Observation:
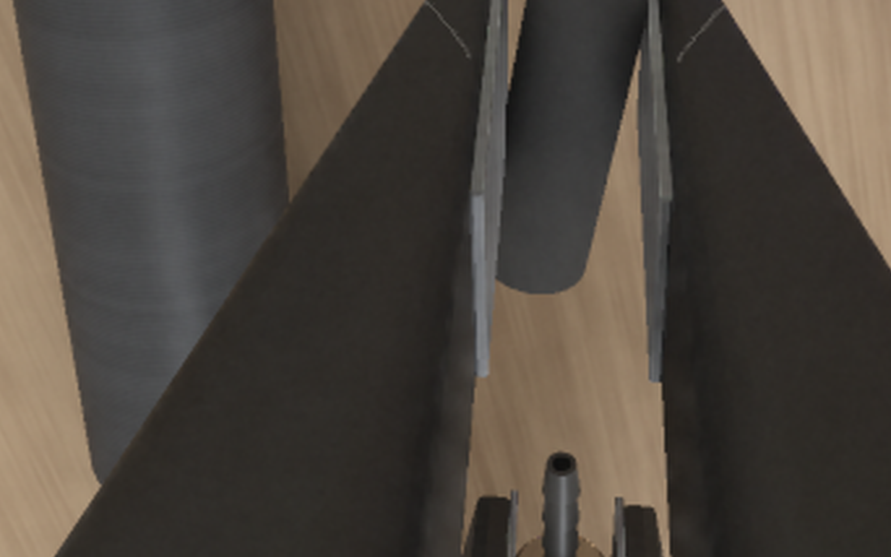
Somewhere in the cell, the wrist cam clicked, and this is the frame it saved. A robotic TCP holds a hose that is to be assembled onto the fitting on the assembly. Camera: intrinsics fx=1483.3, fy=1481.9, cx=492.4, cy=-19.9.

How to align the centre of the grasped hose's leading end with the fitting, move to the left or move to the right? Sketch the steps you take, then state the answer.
Leading end at x=532, y=257, fitting at x=561, y=463
Gap along the axis ≈ 31.1 mm
Pushed straight on, it lands at x=532, y=487
Its miss has a component of 29.1 px to the left
Scale that way ≈ 9.6 px/mm
Offset = 29.1 / 9.6 = 3.0 mm
So: right
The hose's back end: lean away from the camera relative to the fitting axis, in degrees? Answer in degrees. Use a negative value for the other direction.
-1
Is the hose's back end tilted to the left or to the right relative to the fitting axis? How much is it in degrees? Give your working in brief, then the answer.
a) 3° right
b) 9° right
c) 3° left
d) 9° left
Leading end at x=532, y=257
20 mm back along its center line: x=569, y=85
If it were straight, that would be at x=532, y=80
The difference has a component of 37.5 px to the right
At about 11.69 px/mm, that's 37.5 / 11.69 = 3.2 mm
Its back end leans asin(3.2 / 20) = 9° that way, so its leading end points to the left
So: b
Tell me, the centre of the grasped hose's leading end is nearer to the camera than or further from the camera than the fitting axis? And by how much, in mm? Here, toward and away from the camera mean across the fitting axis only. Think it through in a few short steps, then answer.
Leading end at x=532, y=257, fitting at x=561, y=463
Gap along the axis ≈ 31.1 mm
Pushed straight on, it lands at x=532, y=487
Its miss has a component of 23.9 px nearer to the camera
Scale that way ≈ 7.66 px/mm
Offset = 23.9 / 7.66 = 3.1 mm
So: 3.1 mm nearer
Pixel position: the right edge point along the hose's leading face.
x=585, y=265
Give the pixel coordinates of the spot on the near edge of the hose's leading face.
x=531, y=296
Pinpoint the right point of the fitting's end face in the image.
x=576, y=464
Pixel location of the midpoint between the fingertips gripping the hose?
x=573, y=34
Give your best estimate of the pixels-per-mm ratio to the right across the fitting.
9.5
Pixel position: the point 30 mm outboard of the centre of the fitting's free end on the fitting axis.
x=564, y=245
